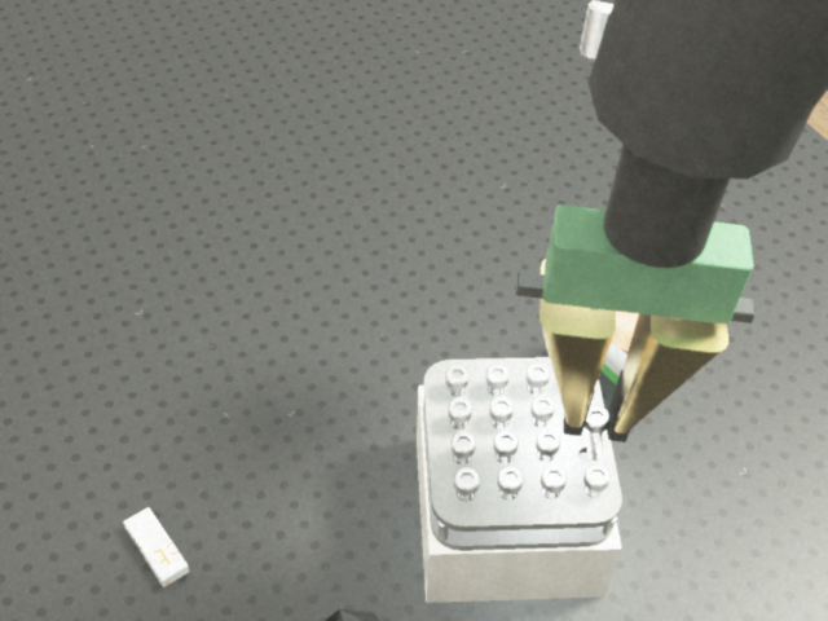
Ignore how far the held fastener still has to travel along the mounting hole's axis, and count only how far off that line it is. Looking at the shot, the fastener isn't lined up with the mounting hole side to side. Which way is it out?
Right
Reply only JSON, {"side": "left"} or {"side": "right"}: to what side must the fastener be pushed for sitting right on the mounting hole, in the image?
{"side": "left"}
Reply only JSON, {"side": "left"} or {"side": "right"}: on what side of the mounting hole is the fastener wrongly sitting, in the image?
{"side": "right"}
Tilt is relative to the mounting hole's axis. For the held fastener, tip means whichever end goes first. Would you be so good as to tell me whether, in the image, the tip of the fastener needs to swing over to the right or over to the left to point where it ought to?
It needs to swing 7° over to the left.
